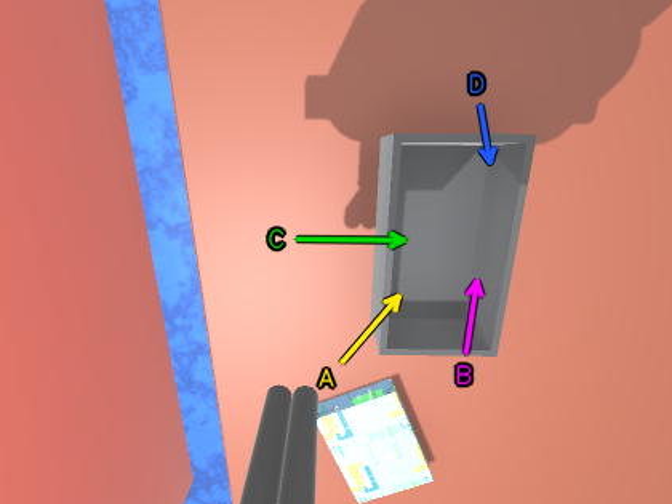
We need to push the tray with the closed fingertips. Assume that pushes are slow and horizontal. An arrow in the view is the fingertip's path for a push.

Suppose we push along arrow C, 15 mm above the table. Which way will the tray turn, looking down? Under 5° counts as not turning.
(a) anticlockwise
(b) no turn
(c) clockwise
b
